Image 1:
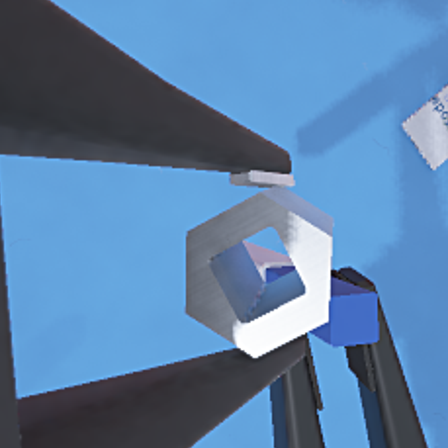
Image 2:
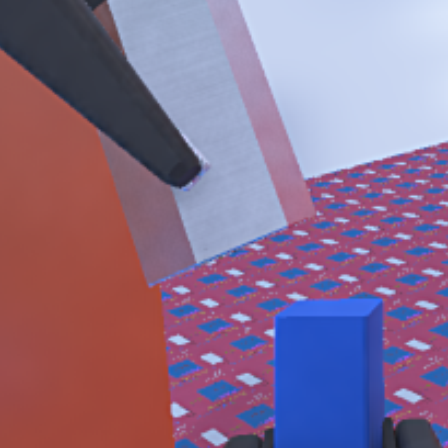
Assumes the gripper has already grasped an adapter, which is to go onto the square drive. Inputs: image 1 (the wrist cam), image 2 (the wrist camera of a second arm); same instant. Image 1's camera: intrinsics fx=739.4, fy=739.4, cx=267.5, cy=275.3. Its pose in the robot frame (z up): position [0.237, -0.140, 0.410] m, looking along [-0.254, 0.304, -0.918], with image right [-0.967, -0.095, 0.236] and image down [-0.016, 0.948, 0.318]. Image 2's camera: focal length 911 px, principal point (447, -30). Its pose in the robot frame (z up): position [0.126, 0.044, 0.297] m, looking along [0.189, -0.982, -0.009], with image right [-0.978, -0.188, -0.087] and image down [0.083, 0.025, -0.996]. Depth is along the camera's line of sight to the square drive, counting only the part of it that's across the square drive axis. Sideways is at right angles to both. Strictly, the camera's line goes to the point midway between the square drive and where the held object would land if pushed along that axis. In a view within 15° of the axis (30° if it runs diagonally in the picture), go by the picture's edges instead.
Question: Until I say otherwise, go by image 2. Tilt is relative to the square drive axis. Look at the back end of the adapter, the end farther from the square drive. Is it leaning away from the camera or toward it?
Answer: Away
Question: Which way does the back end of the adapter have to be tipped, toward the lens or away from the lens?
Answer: Toward the lens
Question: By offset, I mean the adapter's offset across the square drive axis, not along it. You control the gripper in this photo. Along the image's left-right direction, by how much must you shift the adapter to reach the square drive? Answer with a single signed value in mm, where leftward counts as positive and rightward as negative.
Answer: -14 mm
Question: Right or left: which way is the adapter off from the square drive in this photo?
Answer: It's off to the left.
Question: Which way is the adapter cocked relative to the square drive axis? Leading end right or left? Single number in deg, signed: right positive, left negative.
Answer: +20.3
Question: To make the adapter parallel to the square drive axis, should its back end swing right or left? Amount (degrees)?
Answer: Right, 20.3°
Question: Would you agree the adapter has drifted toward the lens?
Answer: No
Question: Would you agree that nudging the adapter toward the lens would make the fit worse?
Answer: No
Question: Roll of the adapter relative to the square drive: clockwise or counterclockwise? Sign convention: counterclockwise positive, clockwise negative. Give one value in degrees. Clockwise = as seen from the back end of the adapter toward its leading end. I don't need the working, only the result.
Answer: +25.7
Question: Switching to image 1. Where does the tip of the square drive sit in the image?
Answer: (354, 319)
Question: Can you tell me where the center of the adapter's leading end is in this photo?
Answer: (277, 247)
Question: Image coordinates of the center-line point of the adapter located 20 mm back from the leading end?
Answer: (269, 258)
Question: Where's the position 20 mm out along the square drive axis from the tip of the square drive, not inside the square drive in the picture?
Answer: (388, 336)
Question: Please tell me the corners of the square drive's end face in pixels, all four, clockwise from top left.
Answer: (329, 296), (377, 292), (378, 342), (330, 347)
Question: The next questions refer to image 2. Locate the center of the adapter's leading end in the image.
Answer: (236, 250)
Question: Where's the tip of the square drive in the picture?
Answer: (330, 307)
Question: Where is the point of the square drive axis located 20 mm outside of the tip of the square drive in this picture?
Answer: (330, 159)
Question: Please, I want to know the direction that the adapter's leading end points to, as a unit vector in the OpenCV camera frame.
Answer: [0.38, 0.90, -0.20]
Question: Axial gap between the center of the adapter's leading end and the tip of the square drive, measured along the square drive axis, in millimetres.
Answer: 5 mm
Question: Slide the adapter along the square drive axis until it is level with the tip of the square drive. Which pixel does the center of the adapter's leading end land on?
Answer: (235, 285)
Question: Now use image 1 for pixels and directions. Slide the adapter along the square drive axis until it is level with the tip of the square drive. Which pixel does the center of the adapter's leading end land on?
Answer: (271, 244)
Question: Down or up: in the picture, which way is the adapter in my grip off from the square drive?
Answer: up
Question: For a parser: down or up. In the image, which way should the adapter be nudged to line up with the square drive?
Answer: down
